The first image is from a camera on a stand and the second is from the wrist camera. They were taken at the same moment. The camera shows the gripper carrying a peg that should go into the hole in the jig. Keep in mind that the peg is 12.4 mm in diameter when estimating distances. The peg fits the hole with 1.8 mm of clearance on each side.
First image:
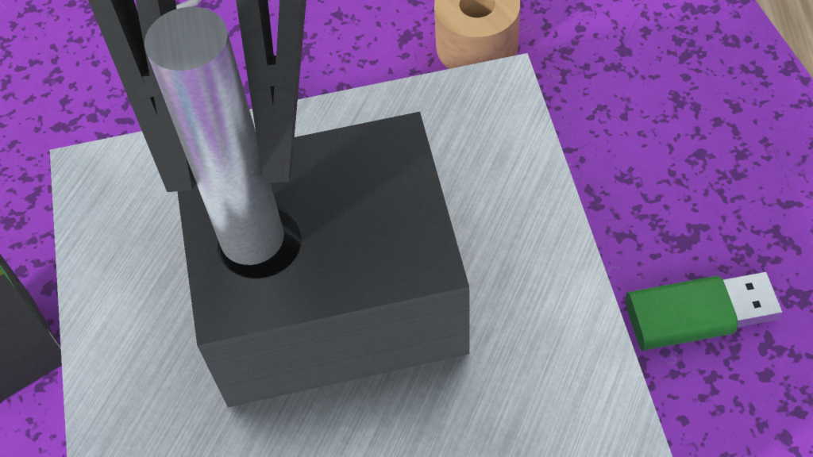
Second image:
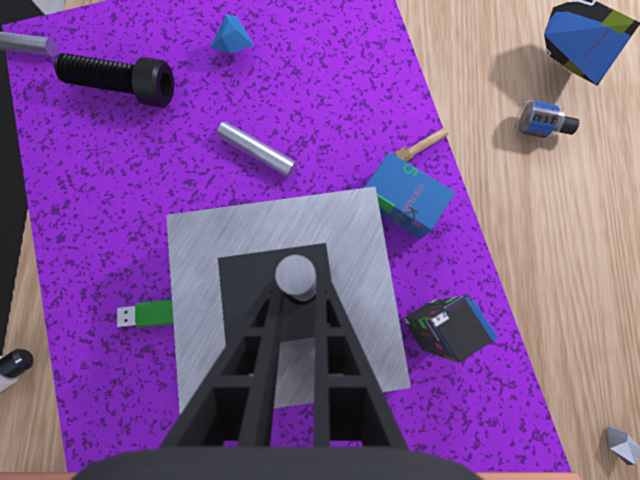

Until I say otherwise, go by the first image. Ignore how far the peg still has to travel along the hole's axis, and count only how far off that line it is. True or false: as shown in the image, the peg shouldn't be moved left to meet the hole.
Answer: True
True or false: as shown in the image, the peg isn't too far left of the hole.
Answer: False
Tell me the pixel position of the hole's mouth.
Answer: x=260, y=241
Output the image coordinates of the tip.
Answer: x=251, y=236
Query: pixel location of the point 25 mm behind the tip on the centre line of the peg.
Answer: x=227, y=163
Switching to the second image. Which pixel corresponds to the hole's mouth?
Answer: x=300, y=287
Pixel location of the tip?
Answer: x=303, y=287
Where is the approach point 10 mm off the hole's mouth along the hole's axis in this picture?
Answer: x=299, y=286
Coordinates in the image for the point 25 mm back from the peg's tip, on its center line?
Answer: x=300, y=283
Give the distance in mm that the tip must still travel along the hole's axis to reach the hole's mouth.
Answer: 1.9 mm
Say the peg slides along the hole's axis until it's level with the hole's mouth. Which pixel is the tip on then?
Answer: x=303, y=287
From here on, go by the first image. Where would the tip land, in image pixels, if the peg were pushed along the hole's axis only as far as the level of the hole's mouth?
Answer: x=253, y=241
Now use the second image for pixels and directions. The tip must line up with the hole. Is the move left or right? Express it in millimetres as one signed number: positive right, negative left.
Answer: -1.3
